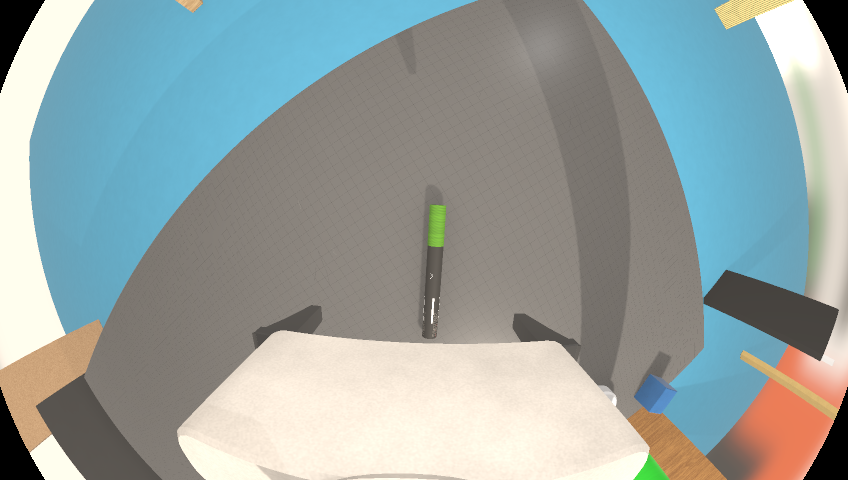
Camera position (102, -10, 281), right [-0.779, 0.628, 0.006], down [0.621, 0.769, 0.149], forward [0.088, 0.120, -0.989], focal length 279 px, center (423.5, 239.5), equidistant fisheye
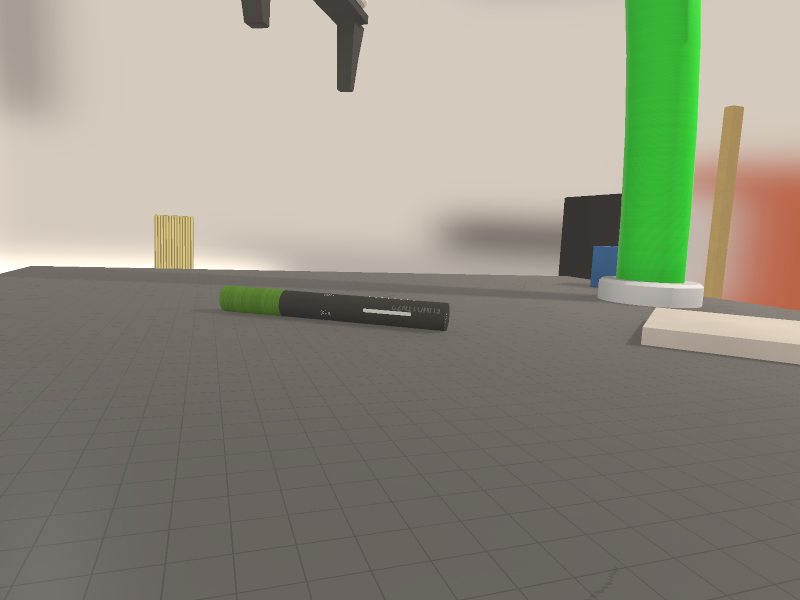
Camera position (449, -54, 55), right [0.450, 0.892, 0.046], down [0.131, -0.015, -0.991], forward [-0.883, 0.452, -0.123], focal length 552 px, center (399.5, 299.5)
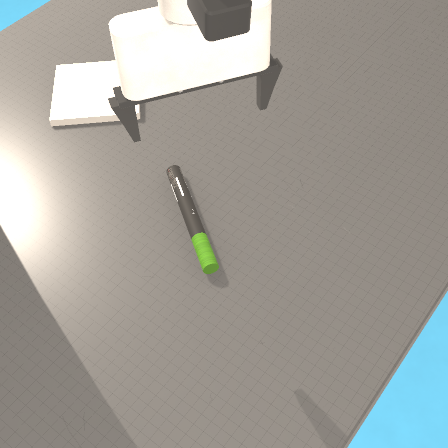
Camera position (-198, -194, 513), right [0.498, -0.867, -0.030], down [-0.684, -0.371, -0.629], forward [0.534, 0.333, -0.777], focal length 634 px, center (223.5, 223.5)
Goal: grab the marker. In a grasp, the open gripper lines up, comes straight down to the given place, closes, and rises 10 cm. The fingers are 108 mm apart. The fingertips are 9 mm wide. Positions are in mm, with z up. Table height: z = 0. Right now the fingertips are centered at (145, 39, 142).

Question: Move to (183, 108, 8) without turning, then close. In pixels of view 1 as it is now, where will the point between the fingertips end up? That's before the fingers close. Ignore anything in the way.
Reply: (432, 332)

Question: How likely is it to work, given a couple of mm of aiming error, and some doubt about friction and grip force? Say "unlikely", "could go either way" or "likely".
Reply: likely

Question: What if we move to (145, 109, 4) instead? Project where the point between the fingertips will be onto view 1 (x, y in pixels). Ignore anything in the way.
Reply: (460, 311)

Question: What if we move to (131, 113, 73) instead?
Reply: (486, 336)

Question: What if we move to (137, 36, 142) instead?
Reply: (424, 306)

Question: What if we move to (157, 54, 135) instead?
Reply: (417, 343)

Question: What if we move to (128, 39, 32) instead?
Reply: (433, 258)

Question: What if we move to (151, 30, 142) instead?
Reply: (398, 314)

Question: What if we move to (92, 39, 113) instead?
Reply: (483, 249)

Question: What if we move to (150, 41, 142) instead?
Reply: (411, 327)
